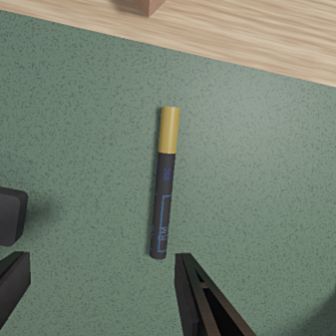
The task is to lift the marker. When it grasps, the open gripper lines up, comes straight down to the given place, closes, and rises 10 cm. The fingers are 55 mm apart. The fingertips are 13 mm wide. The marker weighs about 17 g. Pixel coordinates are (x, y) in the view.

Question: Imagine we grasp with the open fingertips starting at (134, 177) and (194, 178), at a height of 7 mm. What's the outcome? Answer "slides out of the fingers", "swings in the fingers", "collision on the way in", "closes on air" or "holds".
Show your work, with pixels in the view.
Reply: Way in: clear.
The fingers overlap it by 9 mm from their tips.
Width at the pads: 16 mm
Once gripped, the pads press on it head-on.
Weight: about 17 g
Center of mass: (164, 184), 5 mm horizontally from the middle of where it's gripped
The pads can hold that.
Answer: holds
